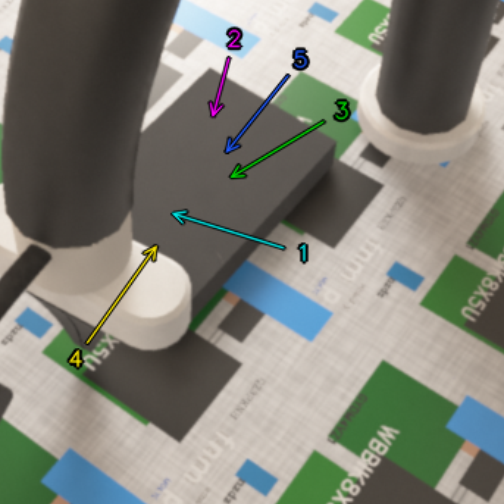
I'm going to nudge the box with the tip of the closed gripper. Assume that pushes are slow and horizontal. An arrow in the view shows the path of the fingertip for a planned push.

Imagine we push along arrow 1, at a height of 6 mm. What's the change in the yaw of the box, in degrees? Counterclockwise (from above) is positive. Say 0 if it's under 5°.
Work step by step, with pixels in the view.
The push goes from (283, 248) to (173, 213).
In the view, it goes mostly left.
The center of mass is at (194, 193). Projected to the push's height, it's at (194, 199).
The push's line passes below the center of mass.
Pushing left, below the center of mass, turns it clockwise.
Answer: -13
